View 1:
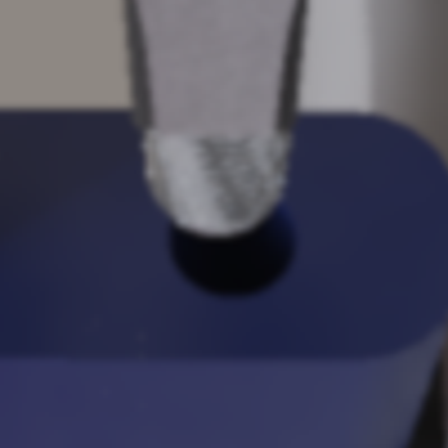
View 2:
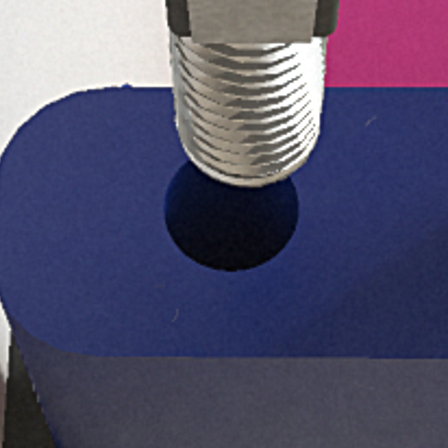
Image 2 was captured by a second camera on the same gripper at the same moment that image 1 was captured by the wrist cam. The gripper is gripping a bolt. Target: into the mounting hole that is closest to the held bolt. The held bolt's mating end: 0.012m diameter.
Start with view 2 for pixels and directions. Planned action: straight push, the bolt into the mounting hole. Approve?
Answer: Not yet. Tilt the bolt's back end 2 degrees to the near side, pivoting on its tip. Move the bolt 1.5 mm left and 0.9 mm to the near side. Then push it straight in.
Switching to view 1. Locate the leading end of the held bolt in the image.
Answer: [217, 172]
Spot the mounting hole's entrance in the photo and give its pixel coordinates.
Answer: [232, 238]
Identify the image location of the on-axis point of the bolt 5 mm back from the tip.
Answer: [217, 146]
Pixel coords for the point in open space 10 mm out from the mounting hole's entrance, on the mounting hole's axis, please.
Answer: [233, 191]
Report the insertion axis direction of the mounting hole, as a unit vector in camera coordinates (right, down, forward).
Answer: [0.02, 0.45, 0.89]
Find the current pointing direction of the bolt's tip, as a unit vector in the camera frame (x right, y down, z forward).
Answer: [0.01, 0.42, 0.91]
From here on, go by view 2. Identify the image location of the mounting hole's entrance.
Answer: [231, 207]
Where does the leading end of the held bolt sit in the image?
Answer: [248, 124]
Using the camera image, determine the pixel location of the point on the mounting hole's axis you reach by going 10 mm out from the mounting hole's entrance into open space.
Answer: [230, 162]
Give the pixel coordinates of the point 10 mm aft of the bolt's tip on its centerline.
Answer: [248, 64]
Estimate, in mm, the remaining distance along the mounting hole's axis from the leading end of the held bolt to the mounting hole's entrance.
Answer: 15.6 mm
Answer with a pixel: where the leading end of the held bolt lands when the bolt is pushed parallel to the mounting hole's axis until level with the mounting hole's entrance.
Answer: [247, 198]
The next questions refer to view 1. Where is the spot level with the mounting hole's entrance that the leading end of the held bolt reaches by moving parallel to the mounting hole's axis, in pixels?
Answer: [216, 247]
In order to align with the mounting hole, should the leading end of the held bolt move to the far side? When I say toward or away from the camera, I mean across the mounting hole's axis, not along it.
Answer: yes
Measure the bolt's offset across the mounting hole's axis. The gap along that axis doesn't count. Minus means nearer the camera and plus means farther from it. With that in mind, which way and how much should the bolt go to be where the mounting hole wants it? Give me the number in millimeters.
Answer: +0.9 mm
